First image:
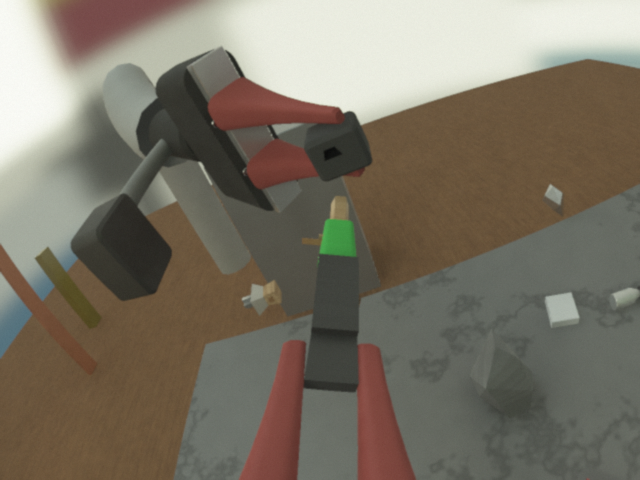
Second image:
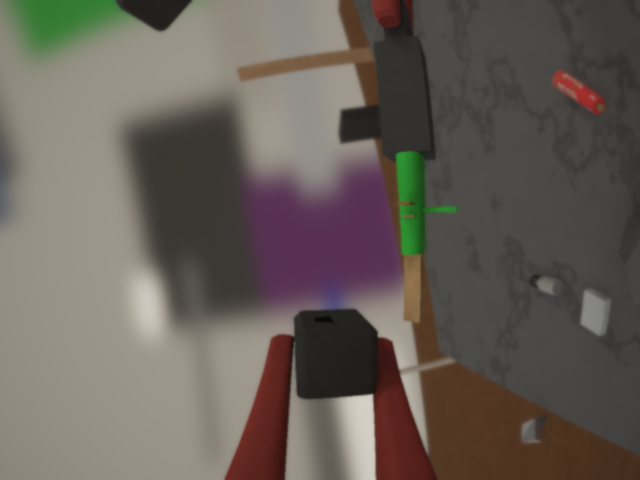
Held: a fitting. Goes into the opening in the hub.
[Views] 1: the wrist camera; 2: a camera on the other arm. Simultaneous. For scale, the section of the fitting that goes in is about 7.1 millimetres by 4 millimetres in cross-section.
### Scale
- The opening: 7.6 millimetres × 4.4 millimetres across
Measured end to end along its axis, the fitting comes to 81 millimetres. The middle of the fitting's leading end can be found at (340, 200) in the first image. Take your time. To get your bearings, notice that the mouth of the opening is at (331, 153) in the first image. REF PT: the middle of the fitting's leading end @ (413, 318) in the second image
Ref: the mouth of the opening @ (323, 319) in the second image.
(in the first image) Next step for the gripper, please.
Swing the fitting's back end 2° to the right, pivoting on its leading end. Roll it 29° anticlockwise, as seen from its back end. Shift the fitting 3.2 mm to the left and 21.6 mm toward the viewer. Then guide it straight in.
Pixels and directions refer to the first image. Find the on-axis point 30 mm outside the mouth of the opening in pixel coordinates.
(331, 197)
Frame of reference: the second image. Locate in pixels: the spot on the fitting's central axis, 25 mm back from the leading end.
(413, 213)
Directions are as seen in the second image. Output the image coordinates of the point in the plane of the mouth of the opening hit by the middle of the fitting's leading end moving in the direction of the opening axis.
(413, 319)
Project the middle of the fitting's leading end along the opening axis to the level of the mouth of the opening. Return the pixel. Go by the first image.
(340, 199)
